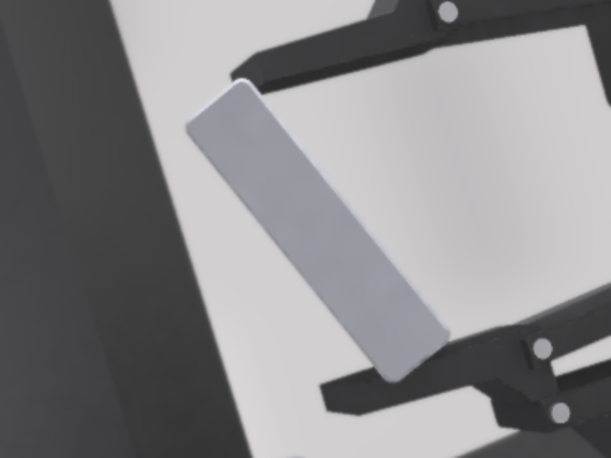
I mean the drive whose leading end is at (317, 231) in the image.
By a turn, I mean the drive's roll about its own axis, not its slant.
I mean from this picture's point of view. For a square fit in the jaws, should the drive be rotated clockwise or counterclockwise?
Clockwise

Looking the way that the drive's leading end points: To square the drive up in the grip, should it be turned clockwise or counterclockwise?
Counterclockwise

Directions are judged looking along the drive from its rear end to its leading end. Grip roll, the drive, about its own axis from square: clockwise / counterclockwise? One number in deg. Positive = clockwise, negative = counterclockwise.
+23

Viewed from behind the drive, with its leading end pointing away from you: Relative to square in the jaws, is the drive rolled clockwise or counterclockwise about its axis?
Clockwise
